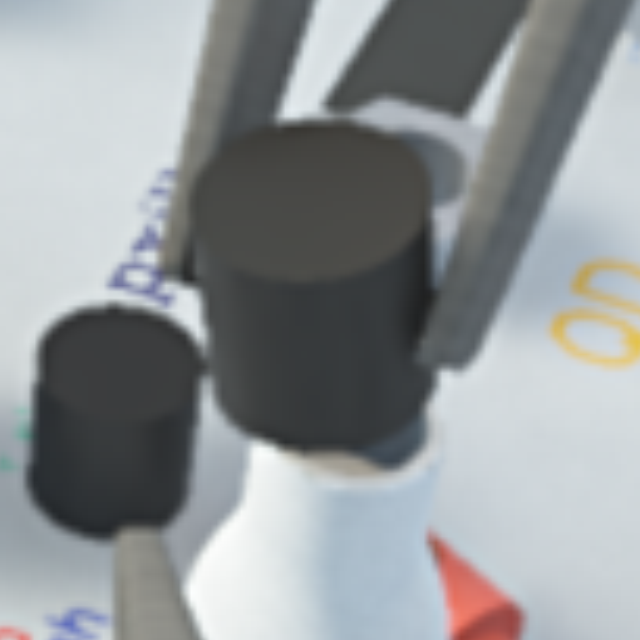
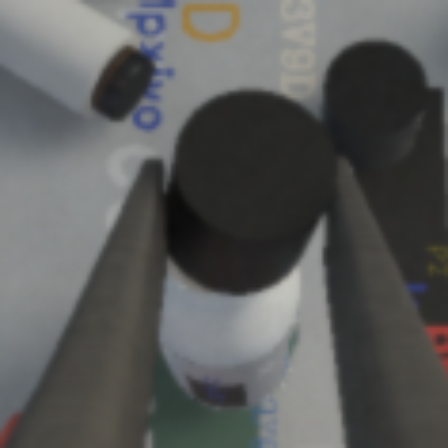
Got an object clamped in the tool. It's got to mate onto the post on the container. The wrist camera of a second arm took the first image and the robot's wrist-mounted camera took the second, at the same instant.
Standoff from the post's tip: 4.6 mm
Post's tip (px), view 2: x=212, y=236
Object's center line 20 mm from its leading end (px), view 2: x=254, y=166
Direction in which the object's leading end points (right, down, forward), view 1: [0.14, 0.68, 0.72]
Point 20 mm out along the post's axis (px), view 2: x=204, y=192
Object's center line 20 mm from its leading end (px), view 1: x=310, y=207
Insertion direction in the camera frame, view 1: [-0.04, 0.70, 0.72]
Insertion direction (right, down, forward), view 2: [0.02, 0.36, 0.93]
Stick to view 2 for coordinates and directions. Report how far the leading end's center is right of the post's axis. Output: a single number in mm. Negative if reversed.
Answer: +3.3
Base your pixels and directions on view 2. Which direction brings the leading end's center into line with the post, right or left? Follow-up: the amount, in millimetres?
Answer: Left, 3.3 mm
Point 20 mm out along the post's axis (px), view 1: x=383, y=255
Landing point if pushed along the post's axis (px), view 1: x=317, y=410
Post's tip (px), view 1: x=353, y=421
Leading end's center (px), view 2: x=234, y=225
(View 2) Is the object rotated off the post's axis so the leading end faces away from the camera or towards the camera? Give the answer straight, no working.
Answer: Towards
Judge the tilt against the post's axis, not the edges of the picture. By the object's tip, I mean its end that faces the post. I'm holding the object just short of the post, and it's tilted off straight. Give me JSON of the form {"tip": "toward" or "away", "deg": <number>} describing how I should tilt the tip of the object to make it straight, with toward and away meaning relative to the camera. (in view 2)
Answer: {"tip": "away", "deg": 4}
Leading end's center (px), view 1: x=324, y=373
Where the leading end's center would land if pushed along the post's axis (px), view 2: x=235, y=234
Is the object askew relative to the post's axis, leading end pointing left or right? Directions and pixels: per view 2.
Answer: Left
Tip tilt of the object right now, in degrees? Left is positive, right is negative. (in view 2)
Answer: +10°
